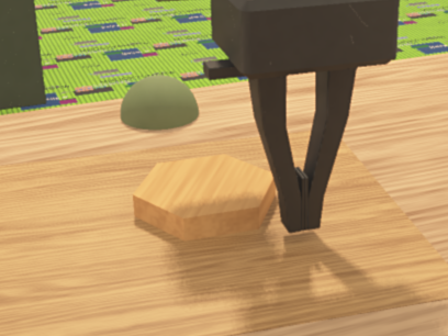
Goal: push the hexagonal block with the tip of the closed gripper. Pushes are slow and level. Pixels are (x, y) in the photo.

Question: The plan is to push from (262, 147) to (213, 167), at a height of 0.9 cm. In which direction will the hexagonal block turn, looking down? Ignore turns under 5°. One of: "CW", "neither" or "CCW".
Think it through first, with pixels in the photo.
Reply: In the photo, it goes mostly left.
The center of mass is at (206, 194).
The push's line passes above the center of mass.
Pushing left, above the center of mass, turns it counterclockwise.
Answer: CCW
